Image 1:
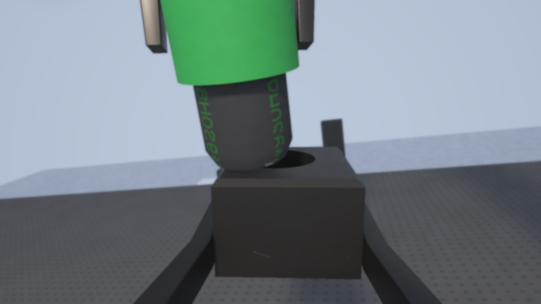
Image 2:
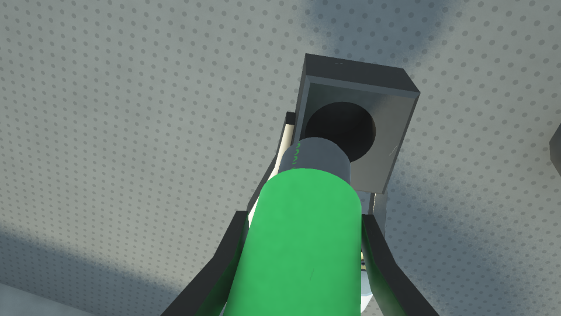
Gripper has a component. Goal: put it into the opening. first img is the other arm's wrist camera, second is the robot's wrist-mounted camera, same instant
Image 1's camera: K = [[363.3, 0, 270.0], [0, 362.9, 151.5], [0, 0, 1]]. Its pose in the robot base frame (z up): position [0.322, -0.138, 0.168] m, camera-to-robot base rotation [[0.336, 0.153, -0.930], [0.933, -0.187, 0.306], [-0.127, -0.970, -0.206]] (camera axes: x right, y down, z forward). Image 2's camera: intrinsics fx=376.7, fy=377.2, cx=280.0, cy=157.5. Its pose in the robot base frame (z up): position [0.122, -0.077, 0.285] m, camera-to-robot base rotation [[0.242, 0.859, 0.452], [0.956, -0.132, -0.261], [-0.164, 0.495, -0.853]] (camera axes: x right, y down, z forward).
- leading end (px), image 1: (251, 155)
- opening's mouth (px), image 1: (275, 158)
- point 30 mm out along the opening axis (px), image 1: (274, 78)
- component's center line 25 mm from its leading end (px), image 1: (240, 84)
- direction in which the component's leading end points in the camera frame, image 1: [0.12, 0.93, 0.35]
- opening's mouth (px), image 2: (340, 134)
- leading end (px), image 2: (316, 160)
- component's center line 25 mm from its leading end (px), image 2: (310, 200)
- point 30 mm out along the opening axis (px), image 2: (347, 173)
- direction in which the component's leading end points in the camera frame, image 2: [0.17, -0.62, 0.77]
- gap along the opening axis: 3.8 mm
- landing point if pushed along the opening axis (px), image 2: (316, 156)
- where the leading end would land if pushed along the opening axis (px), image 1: (251, 166)

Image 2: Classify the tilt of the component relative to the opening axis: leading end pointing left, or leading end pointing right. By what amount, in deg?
right, 8°

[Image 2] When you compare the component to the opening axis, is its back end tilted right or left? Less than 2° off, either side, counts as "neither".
left

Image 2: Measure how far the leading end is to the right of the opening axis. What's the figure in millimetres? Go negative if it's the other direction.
-11.5

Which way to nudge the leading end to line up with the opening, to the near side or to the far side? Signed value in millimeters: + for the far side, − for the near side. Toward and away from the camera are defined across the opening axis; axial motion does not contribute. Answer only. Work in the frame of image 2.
-9.4

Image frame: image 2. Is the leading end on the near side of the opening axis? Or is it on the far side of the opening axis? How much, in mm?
far side, 9.4 mm

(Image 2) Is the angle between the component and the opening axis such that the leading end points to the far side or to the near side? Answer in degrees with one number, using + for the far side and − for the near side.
-6

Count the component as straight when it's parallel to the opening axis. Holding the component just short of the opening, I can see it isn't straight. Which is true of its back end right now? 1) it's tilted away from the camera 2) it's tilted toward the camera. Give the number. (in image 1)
2

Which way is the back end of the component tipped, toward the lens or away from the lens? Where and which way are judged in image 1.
Toward the lens
